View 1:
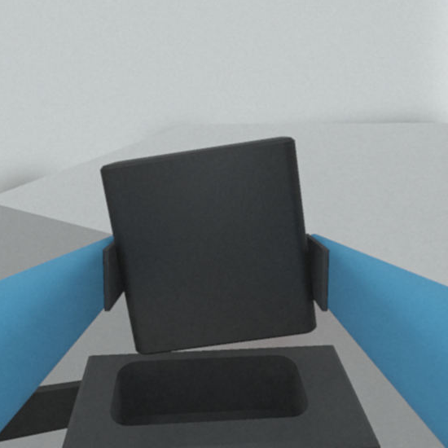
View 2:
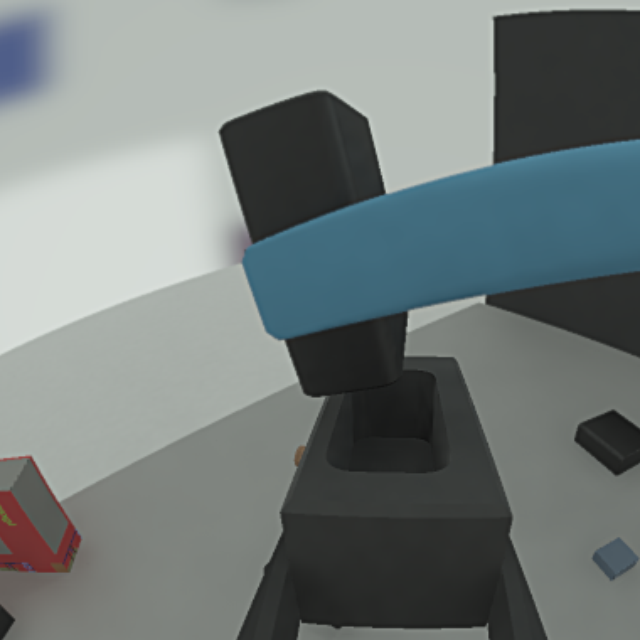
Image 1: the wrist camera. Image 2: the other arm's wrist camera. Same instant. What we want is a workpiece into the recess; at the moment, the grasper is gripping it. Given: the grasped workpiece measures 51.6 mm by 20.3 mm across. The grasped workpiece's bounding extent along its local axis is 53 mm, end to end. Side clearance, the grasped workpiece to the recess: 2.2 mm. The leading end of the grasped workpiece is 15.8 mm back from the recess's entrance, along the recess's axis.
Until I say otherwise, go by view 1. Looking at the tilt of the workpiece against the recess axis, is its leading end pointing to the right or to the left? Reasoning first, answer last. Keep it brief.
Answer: Leading end at (225, 329)
50 mm back along its center line: (199, 162)
If it were straight, that would be at (227, 167)
The difference has a component of 28.4 px to the left
At about 3.78 px/mm, that's 28.4 / 3.78 = 7.5 mm
Its back end leans asin(7.5 / 50) = 9° that way, so its leading end points to the right
Final answer: Right

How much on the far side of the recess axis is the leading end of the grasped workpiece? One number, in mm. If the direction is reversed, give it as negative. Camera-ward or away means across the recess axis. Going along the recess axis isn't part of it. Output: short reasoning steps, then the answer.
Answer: View 1: leading end at (225, 329), recess at (209, 387)
View 2: leading end at (366, 338), recess at (391, 408)
Let g be the gap along the axis, d the offset away from view 1's camera, and s the offset to the right in view 1
s ≈ 4.9 mm
In view 1 it looks 15.8 mm out along the axis: 0.71 g + 0.7 d - 0.02 s = 15.8
In view 2 it looks -6.1 mm across the axis (right is positive): -1.0 d + 0.09 s = -6.1
Solving: g = 15.9 mm, d = 6.5 mm
Final answer: 6.5

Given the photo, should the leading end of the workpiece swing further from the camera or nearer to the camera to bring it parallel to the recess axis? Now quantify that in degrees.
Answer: 12° further

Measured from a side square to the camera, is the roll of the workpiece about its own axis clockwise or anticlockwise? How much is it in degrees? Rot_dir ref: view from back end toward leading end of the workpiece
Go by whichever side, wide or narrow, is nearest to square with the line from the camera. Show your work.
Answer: Across its leading end, its midline runs from (143, 340) to (309, 318)
Square to the camera, that would run from (142, 342) to (308, 315)
So it's rolled about 4° clockwise
Final answer: 4° clockwise

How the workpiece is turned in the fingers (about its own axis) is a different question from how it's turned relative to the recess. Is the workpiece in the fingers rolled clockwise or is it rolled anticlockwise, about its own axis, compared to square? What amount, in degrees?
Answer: 1° clockwise

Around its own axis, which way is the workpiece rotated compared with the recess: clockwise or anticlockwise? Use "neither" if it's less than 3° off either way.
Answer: Clockwise

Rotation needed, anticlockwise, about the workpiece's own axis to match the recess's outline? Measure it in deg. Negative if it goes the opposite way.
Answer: 4
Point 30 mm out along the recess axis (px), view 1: (208, 301)
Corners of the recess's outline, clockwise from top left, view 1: (119, 361), (292, 354), (313, 416), (106, 427)
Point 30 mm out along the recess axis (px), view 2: (392, 283)
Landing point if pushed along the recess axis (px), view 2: (367, 399)
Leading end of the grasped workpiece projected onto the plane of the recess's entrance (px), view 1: (225, 371)

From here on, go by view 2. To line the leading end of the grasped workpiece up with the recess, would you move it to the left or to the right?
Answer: Right

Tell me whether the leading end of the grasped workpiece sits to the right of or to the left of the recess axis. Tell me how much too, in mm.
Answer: 5.9 mm left
